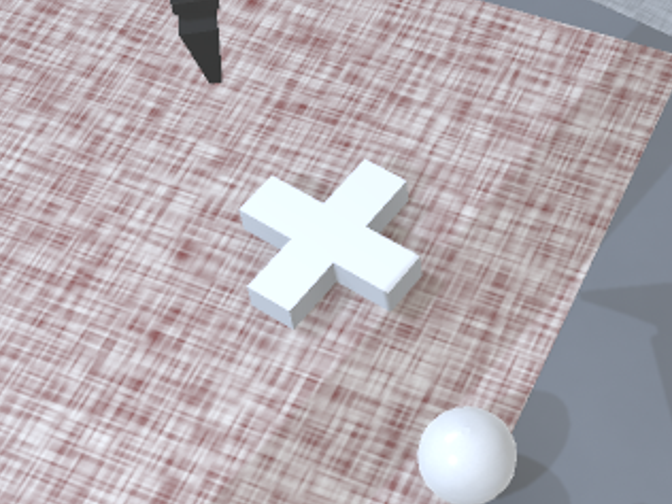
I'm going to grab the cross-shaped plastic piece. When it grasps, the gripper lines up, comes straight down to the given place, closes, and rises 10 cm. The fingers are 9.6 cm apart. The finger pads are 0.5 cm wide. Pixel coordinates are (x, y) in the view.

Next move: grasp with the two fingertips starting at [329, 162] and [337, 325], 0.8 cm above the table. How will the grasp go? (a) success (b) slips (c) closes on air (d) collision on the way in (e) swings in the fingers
a
